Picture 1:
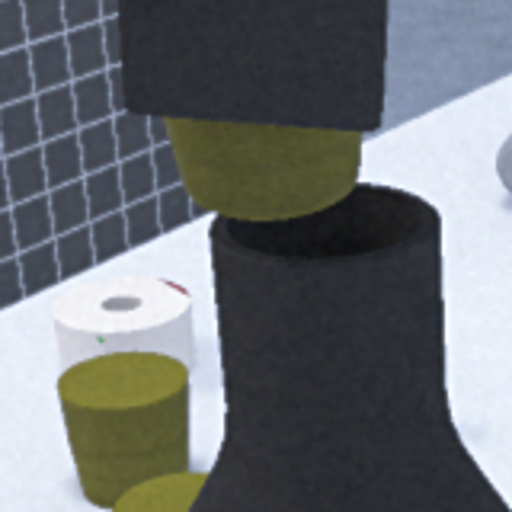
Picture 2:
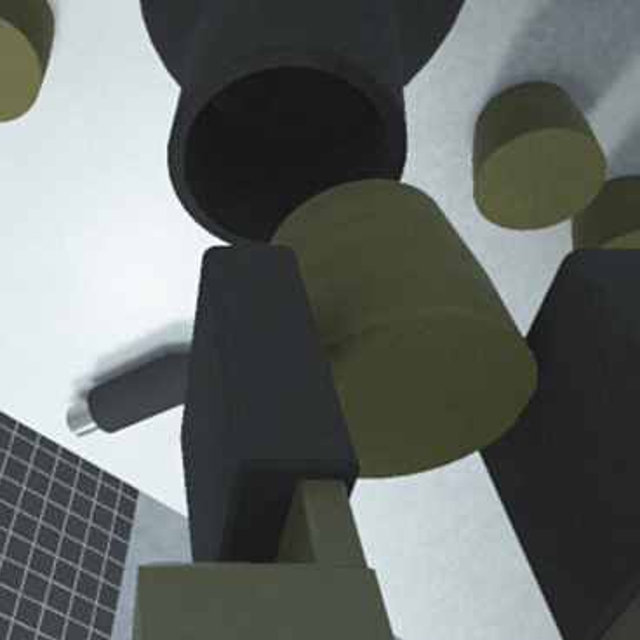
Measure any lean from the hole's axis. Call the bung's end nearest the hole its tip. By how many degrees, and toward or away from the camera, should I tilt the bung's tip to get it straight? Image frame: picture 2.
2 degrees, away from the camera.
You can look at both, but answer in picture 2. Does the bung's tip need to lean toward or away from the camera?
It needs to lean away from the camera.
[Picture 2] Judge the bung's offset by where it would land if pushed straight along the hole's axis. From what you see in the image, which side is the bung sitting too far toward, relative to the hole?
The right
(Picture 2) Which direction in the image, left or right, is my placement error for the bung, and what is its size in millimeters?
Right, 8.2 mm
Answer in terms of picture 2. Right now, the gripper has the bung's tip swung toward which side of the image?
Left
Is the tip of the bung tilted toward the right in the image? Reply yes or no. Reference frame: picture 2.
no
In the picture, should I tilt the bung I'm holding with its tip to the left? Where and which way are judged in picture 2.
No
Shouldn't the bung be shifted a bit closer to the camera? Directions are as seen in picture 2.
Yes
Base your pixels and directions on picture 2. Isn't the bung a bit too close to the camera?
No
